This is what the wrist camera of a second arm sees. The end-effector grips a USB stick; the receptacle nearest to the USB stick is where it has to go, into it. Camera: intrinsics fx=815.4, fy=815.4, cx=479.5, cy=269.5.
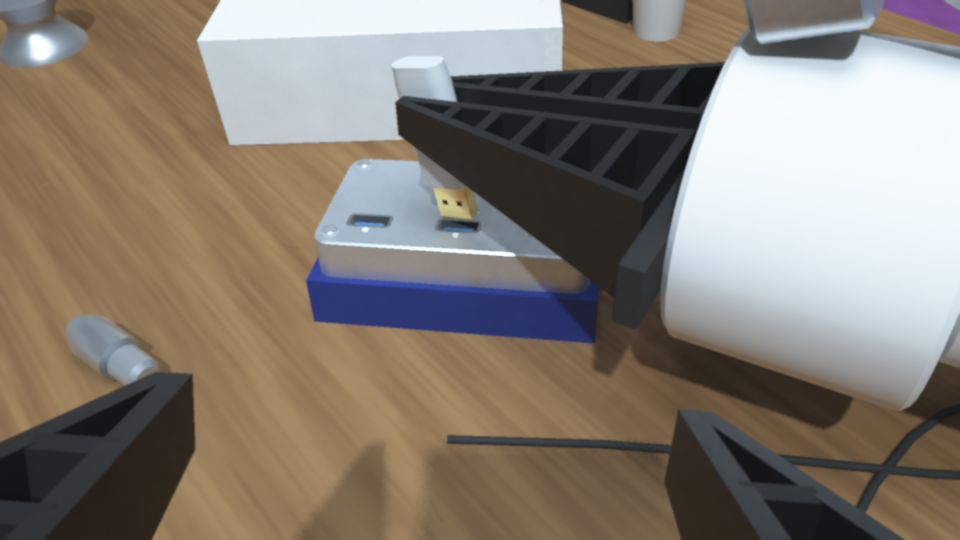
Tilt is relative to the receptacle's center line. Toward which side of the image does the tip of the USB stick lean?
Right

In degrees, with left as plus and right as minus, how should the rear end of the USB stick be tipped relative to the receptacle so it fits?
-10.2°

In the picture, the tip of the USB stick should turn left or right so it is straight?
left

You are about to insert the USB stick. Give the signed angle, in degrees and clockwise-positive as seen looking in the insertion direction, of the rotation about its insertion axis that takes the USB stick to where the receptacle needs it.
-20.4°

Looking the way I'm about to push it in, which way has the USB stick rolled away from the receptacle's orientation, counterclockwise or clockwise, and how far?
Clockwise, 20.4°.

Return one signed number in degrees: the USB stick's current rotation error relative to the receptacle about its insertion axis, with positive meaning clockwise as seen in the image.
20.4

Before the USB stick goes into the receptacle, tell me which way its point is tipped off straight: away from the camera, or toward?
Toward

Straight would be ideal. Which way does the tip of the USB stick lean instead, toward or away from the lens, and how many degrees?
Toward the lens, 3.6°

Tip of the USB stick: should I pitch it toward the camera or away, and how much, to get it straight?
Away, 3.6°

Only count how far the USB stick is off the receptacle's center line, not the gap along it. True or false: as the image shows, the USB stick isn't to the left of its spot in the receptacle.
True
